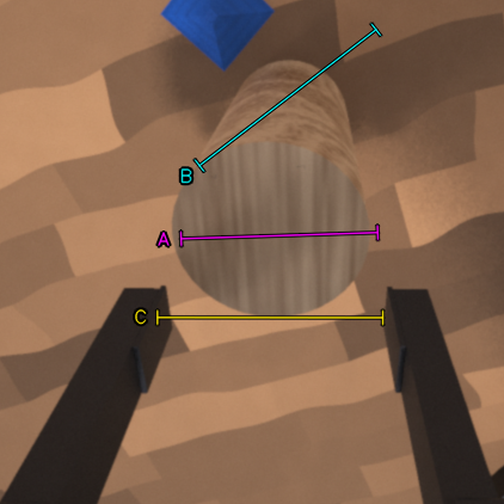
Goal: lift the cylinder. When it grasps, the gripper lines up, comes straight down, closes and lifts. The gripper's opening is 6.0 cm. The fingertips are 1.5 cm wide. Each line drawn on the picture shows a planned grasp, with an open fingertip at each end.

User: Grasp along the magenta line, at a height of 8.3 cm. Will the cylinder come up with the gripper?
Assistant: Yes.
